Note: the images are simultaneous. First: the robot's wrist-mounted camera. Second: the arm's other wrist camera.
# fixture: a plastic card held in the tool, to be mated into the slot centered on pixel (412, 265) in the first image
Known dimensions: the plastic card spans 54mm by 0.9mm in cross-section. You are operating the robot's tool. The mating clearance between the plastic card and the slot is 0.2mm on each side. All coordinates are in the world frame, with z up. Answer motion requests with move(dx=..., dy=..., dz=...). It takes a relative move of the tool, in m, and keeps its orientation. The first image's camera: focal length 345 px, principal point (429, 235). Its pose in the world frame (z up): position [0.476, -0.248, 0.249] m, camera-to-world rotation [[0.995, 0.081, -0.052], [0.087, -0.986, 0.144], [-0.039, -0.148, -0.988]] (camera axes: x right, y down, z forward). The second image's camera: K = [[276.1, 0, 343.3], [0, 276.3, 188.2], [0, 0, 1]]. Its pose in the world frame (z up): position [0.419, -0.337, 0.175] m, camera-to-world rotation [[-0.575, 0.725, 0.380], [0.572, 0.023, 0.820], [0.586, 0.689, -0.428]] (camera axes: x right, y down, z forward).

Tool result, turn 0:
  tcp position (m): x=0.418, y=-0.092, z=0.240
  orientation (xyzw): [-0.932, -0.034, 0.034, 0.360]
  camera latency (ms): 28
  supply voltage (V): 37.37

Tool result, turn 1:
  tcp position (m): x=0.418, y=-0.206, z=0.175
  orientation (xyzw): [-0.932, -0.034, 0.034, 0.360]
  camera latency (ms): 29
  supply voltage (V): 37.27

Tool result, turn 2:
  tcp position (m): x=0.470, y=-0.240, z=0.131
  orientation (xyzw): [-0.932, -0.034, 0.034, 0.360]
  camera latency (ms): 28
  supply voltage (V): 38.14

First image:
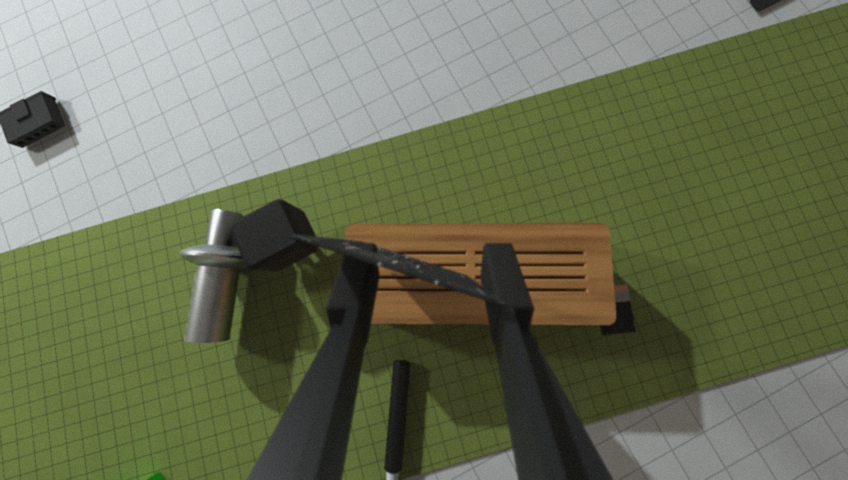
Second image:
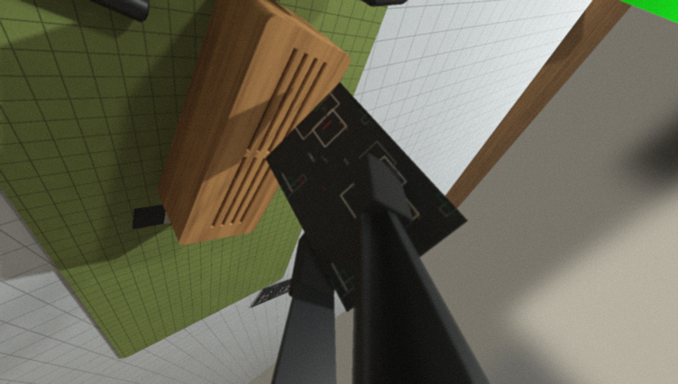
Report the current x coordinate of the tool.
0.470 m

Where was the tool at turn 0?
x=0.418, y=-0.092, z=0.240

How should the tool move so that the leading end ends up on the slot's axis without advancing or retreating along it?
move(dx=-0.001, dy=-0.003, dz=0.000)
